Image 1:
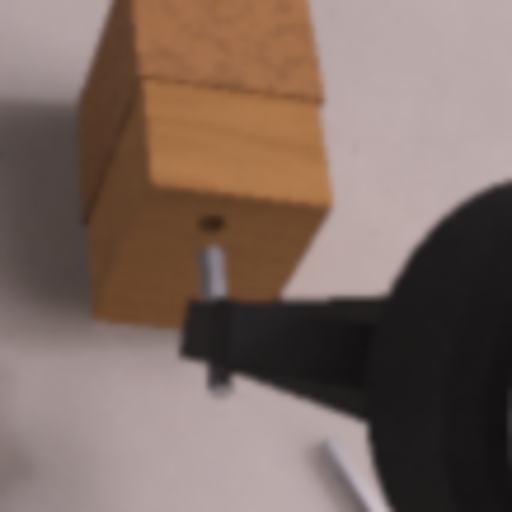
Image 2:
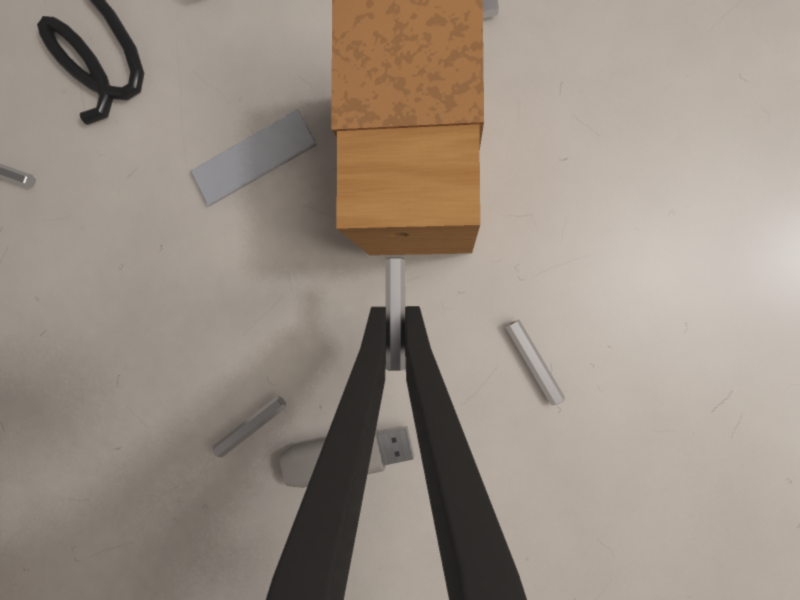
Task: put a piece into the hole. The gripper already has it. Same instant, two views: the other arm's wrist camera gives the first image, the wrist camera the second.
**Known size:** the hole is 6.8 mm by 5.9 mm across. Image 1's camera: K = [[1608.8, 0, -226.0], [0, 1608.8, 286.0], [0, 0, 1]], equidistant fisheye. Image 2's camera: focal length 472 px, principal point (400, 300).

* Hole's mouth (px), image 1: (211, 225)
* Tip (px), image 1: (209, 252)
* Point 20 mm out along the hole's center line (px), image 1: (218, 304)
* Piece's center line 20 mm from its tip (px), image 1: (216, 333)
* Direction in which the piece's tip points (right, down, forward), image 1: [0.08, -0.83, 0.55]
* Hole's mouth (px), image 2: (398, 234)
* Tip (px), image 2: (395, 258)
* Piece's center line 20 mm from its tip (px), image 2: (395, 323)
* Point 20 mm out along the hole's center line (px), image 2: (398, 299)
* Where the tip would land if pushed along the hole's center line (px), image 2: (395, 234)
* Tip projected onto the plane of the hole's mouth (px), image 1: (207, 224)
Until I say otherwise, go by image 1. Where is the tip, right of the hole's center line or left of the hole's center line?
Left
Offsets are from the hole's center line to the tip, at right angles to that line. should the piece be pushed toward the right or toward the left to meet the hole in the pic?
toward the right
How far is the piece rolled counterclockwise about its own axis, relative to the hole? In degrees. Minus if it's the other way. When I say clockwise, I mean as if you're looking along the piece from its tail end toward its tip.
-7
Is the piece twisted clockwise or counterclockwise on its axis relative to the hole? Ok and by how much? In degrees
Clockwise, 7°
